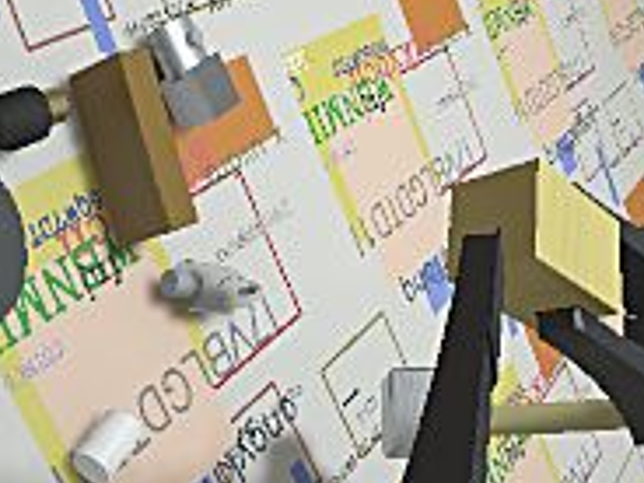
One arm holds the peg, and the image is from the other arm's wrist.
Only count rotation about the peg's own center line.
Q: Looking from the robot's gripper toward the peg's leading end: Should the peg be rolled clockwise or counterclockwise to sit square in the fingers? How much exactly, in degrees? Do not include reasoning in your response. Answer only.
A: 0.6° counterclockwise

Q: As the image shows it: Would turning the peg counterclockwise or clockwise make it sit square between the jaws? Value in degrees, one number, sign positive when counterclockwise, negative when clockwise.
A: -0.6
